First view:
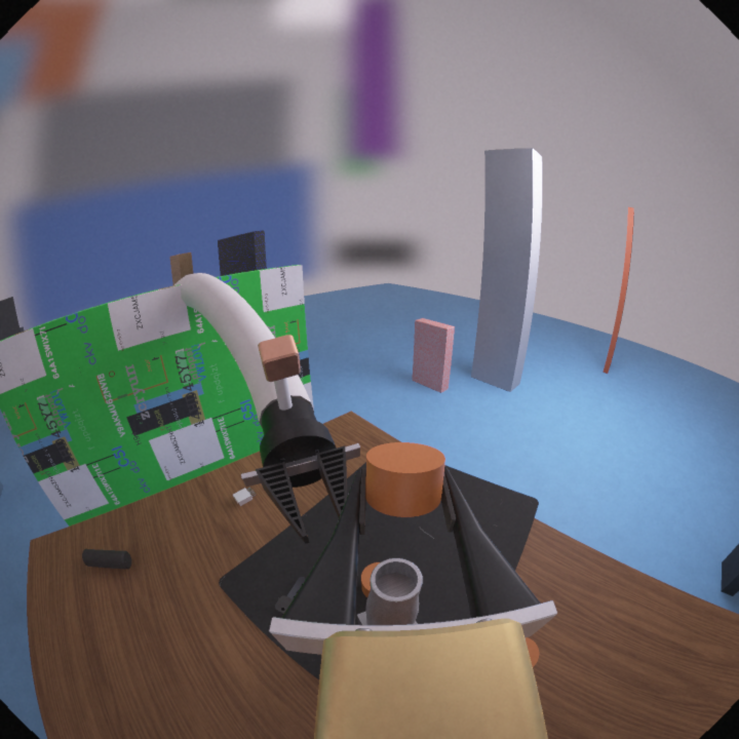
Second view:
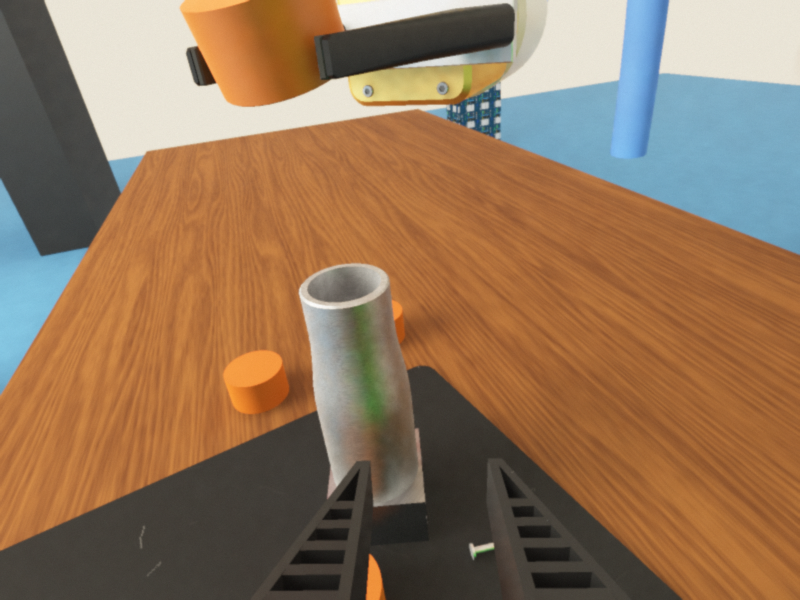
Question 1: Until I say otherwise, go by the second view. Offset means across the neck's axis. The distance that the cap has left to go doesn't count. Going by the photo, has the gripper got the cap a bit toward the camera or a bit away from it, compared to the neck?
A bit toward the camera, 8 mm.
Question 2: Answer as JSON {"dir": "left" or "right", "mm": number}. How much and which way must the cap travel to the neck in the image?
{"dir": "right", "mm": 6}
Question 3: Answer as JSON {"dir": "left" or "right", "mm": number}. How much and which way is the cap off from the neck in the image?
{"dir": "left", "mm": 6}
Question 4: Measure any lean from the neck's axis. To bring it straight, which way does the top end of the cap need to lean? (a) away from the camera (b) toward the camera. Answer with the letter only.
a
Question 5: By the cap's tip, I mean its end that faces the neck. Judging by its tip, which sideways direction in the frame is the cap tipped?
Right
